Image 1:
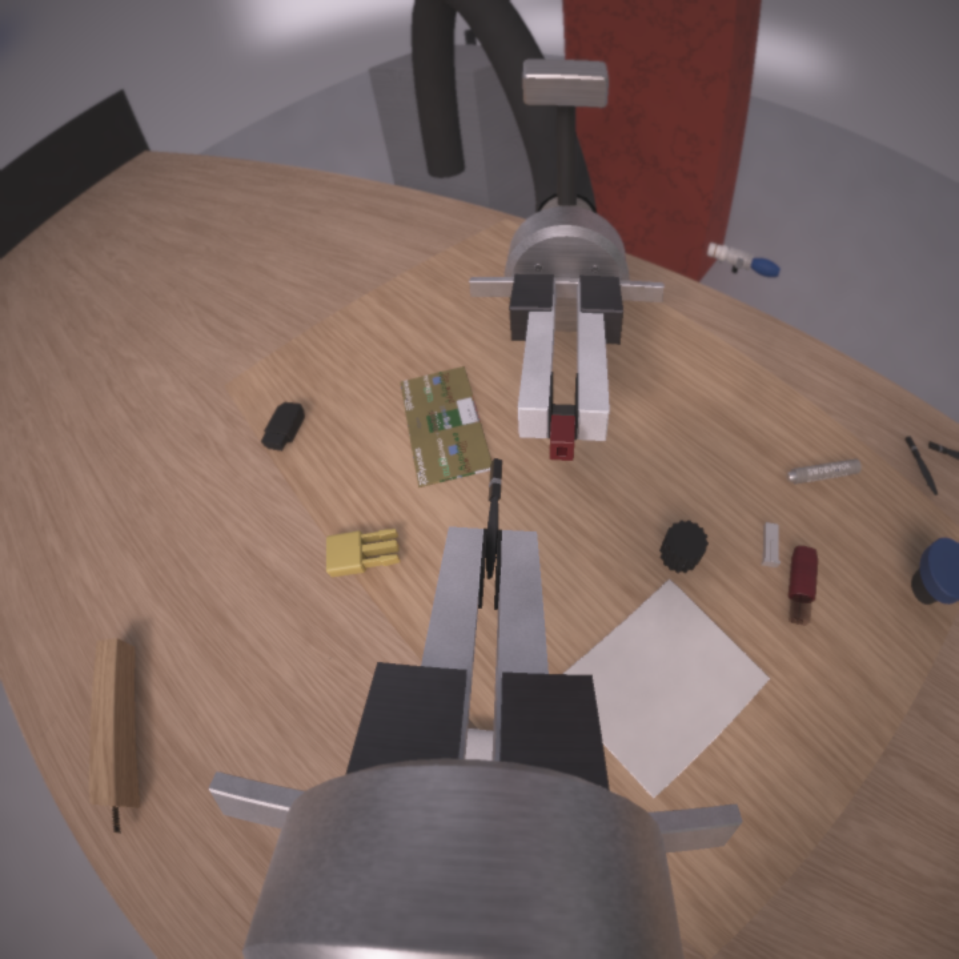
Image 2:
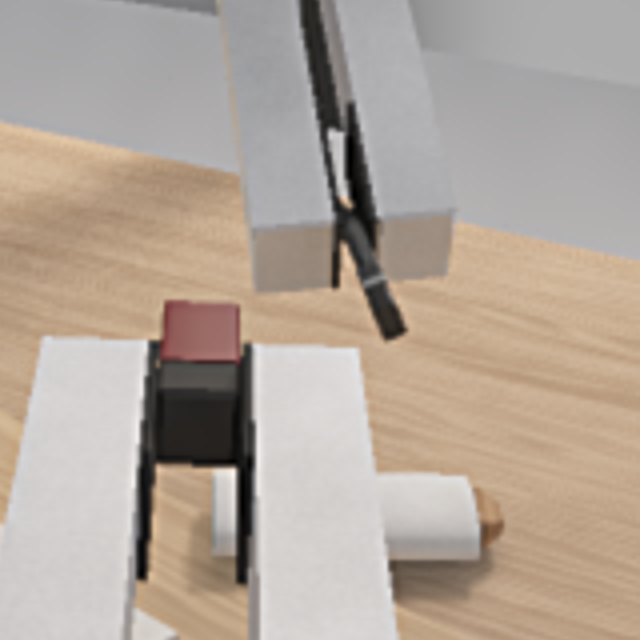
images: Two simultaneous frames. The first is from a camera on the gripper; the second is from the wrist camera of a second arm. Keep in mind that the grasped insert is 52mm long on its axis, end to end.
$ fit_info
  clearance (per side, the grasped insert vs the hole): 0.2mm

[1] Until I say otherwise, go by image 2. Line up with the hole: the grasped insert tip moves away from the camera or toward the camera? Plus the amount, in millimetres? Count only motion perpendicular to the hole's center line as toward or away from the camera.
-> 4 mm toward
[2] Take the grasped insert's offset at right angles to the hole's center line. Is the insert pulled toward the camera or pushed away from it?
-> pushed
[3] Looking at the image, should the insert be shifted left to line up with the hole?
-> Yes
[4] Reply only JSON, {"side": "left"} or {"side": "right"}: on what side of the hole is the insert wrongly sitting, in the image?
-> {"side": "right"}
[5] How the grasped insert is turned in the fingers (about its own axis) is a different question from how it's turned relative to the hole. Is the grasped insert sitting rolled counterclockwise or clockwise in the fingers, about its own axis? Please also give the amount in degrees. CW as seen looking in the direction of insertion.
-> Hard to tell from this view: somewhere between 39° clockwise and 10° clockwise. I'd look again from closer, or from another side.
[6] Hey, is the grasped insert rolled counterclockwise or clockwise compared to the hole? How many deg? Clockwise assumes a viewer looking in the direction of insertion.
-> Can't tell exactly from this view: somewhere between 33° clockwise and 4° clockwise. I'd look again from closer, or from another side.
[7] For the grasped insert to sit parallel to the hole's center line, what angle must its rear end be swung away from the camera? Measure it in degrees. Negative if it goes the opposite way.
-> -6
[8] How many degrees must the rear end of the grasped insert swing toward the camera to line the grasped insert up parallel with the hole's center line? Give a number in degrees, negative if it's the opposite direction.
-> 6
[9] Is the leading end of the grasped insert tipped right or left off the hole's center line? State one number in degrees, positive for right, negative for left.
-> 4
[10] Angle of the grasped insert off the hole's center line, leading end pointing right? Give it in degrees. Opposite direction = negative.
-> 4
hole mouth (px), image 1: (561, 451)
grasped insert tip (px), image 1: (496, 461)
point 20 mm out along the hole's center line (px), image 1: (560, 489)
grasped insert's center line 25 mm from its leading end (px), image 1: (493, 514)
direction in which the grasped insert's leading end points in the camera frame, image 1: [0.06, -0.85, 0.53]
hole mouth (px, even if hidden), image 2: (200, 337)
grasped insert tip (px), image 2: (390, 323)
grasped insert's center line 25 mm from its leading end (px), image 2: (365, 263)
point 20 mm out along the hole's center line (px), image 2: (202, 271)
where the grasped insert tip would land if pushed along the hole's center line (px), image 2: (395, 346)
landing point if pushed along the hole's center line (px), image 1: (498, 450)
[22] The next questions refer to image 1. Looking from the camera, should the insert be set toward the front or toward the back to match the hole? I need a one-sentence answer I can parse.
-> It should be set toward the front.
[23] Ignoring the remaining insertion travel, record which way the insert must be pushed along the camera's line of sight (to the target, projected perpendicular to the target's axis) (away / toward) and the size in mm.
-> Toward, 3 mm
